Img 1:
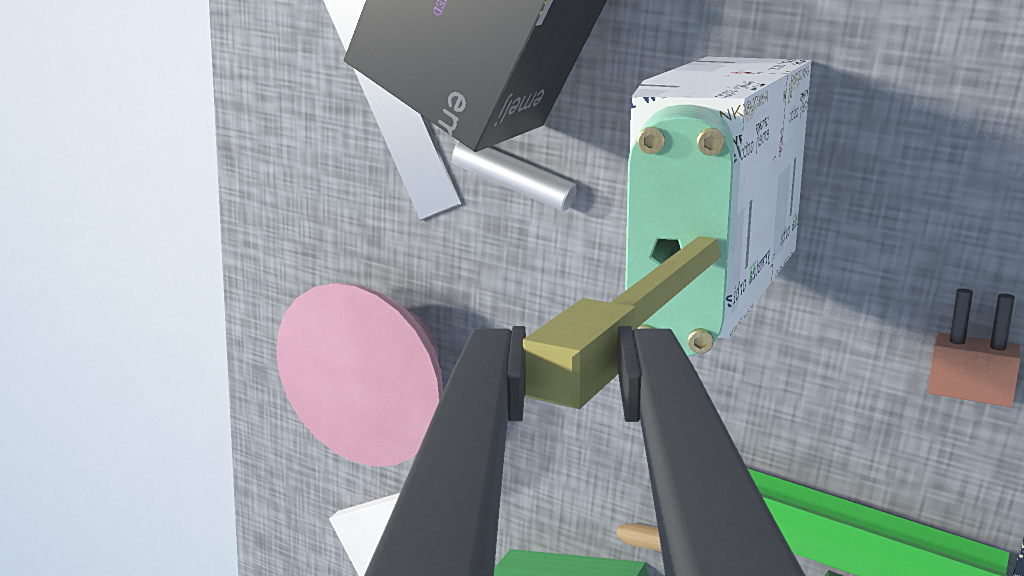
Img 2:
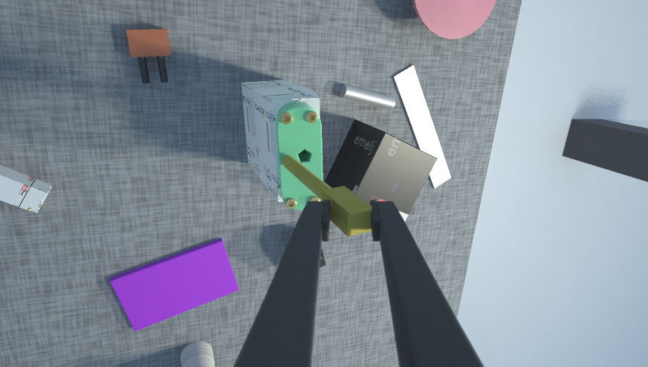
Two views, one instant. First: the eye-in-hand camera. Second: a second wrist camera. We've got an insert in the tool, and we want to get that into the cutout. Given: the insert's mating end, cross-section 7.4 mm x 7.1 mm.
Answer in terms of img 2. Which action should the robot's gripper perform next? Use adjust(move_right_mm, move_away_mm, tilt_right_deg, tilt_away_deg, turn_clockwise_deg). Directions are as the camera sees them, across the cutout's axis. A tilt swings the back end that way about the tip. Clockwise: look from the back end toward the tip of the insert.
adjust(9.8, 0.4, -16, -4, 0)
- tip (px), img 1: x=707, y=249
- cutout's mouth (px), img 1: x=667, y=253
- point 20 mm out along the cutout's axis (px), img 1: x=660, y=279
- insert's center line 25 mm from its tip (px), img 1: x=671, y=278
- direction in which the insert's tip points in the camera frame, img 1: [0.49, -0.29, 0.82]
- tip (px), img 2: x=287, y=160
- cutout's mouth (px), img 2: x=304, y=156
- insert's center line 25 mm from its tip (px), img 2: x=304, y=174
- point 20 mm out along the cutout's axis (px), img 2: x=308, y=167
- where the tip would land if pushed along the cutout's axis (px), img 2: x=287, y=160
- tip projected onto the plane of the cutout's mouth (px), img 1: x=707, y=248

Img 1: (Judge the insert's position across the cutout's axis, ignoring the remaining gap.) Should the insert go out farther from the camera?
Yes

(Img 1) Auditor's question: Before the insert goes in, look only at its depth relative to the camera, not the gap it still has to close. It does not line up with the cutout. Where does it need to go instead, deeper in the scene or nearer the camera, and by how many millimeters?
Deeper in the scene, 3.1 mm
